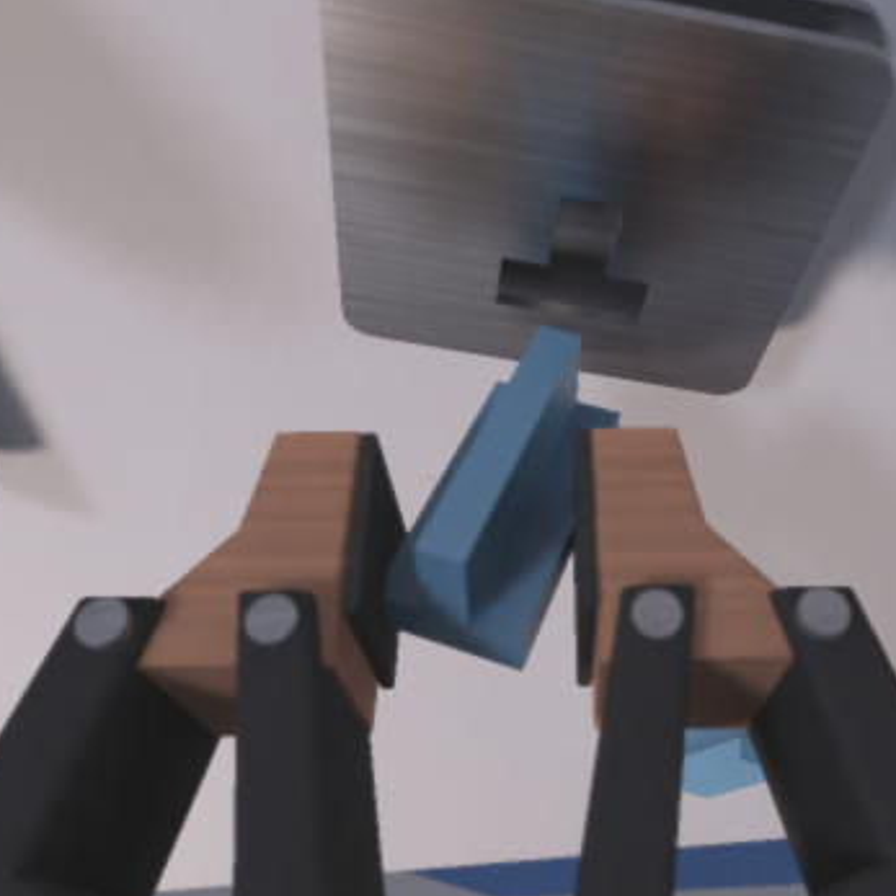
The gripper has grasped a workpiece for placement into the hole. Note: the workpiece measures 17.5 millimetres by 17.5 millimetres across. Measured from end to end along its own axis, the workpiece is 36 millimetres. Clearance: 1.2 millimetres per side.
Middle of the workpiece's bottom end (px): [558, 381]
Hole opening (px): [579, 262]
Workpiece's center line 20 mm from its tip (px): [502, 492]
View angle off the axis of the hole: 43 deg
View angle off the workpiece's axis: 46 deg
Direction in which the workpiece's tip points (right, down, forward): [0.33, -0.68, 0.65]
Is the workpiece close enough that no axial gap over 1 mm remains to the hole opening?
No
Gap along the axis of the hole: 10 mm
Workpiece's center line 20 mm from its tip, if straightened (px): [541, 511]
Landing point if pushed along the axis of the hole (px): [566, 325]
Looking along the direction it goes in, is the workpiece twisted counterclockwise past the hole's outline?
Yes.
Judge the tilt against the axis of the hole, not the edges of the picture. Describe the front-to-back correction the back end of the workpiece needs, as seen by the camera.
Leaning away from the camera
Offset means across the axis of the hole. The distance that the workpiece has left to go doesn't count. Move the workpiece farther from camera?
No
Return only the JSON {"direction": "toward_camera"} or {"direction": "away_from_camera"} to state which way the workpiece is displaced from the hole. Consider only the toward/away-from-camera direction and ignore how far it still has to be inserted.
{"direction": "away_from_camera"}
